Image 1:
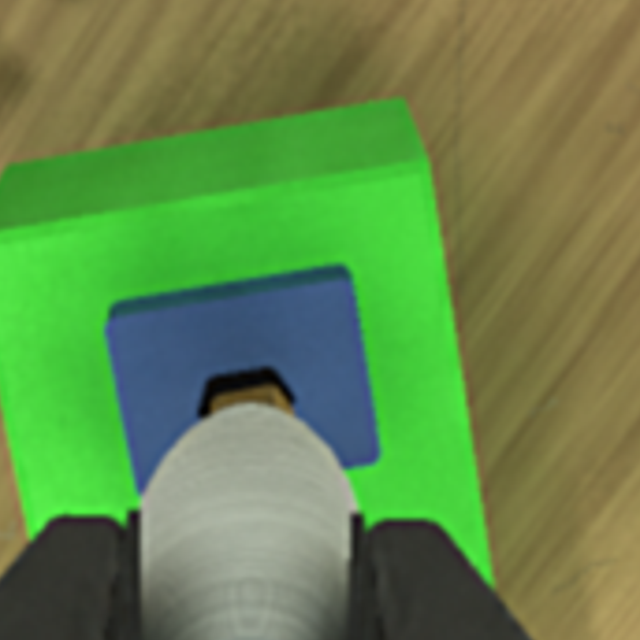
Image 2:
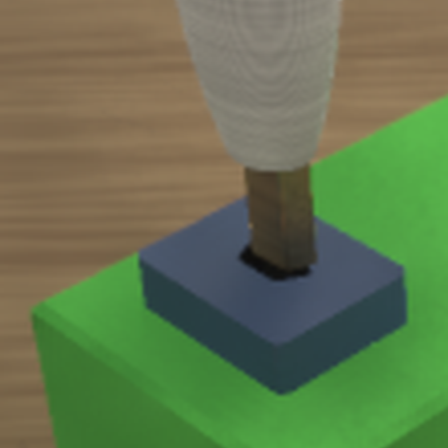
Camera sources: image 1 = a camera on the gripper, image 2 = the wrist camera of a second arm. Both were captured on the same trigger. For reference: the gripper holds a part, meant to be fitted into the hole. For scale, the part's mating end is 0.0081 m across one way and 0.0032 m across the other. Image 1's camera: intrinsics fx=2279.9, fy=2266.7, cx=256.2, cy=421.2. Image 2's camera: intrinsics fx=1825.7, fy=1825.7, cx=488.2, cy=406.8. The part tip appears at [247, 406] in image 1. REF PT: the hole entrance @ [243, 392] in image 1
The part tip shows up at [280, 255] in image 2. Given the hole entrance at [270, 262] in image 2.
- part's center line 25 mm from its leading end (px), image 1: [246, 496]
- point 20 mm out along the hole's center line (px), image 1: [242, 461]
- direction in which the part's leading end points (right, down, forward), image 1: [0.00, -0.29, 0.96]
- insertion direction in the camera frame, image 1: [0.00, -0.29, 0.96]
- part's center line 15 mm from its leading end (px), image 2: [269, 126]
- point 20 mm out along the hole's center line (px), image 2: [255, 87]
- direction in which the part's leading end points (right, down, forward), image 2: [0.00, 0.77, 0.63]
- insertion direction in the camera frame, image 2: [0.00, 0.77, 0.63]
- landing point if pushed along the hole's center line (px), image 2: [280, 256]
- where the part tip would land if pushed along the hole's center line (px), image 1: [247, 406]

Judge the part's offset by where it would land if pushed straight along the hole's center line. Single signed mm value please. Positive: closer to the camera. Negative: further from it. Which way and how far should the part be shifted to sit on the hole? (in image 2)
0.9

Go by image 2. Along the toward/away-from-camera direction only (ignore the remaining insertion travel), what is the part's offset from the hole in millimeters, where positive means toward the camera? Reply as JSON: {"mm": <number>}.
{"mm": -0.9}

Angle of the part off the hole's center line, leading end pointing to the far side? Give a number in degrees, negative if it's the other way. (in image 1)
0
